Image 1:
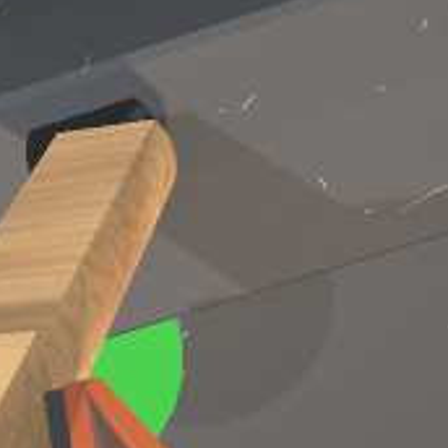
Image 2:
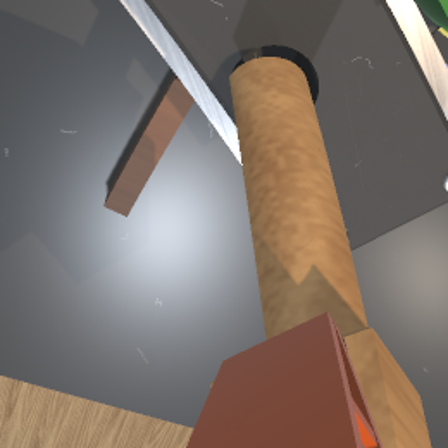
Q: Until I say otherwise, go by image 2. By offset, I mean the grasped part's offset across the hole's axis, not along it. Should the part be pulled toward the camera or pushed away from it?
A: pushed

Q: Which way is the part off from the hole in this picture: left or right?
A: left

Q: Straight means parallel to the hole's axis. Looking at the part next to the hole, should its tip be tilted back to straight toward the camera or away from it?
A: Its tip should be tilted back away from the camera.

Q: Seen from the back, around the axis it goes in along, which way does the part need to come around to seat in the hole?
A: Counterclockwise
